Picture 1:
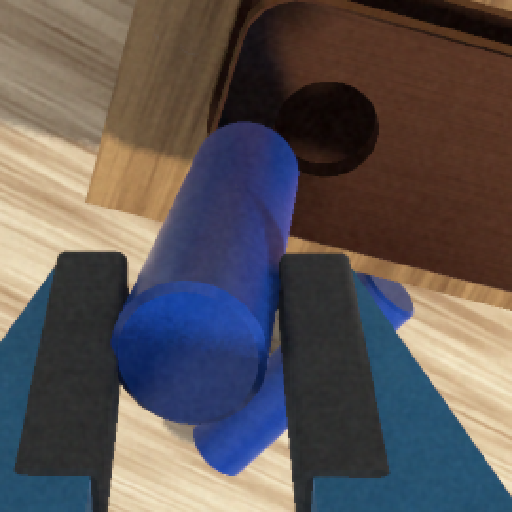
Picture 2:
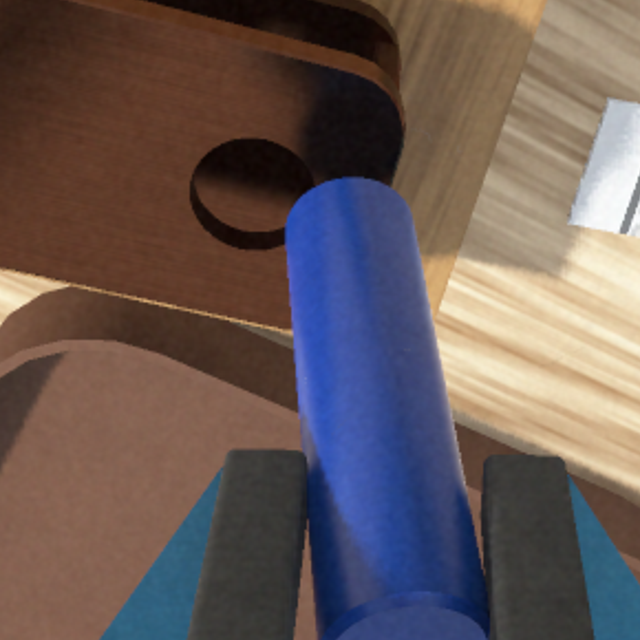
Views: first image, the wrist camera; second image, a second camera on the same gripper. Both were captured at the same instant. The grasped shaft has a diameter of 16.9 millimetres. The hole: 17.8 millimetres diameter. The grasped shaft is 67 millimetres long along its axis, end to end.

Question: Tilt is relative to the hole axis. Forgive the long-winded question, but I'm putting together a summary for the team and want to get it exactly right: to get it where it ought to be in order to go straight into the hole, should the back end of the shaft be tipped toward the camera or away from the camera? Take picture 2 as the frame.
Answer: Toward

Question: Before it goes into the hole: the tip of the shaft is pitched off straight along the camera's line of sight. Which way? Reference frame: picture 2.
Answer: Toward the lens

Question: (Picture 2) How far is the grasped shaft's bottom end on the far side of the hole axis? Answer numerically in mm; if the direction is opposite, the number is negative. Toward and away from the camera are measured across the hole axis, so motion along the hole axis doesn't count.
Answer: -3.3

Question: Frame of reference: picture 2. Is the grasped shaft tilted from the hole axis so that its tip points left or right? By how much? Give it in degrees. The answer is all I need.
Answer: left, 5.9°

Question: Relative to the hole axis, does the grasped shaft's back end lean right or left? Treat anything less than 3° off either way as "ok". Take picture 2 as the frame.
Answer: right

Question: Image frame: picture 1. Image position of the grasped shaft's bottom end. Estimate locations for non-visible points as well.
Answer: (246, 171)

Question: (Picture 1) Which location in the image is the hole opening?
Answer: (326, 130)

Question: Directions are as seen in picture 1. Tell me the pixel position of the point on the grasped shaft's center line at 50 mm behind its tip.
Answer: (207, 294)

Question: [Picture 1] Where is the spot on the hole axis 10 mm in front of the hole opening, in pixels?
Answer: (330, 155)

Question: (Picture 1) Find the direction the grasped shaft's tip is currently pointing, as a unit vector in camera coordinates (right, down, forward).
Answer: [0.12, -0.31, 0.94]

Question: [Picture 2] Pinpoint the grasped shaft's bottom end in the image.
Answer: (349, 226)

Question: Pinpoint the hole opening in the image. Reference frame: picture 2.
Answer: (253, 195)

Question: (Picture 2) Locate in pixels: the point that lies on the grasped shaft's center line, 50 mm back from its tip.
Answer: (389, 518)

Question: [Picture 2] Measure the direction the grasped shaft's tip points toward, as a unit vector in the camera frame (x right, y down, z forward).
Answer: [-0.11, -0.66, 0.74]

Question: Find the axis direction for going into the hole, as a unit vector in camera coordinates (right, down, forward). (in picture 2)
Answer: [-0.02, -0.55, 0.84]

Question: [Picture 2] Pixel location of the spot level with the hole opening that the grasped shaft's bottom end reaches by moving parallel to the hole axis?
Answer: (349, 182)

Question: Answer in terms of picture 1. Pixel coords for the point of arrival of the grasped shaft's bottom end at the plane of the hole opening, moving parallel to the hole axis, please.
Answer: (246, 139)

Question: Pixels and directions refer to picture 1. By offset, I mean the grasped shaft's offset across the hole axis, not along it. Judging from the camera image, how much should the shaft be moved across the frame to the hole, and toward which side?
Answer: 13.7 mm toward the right
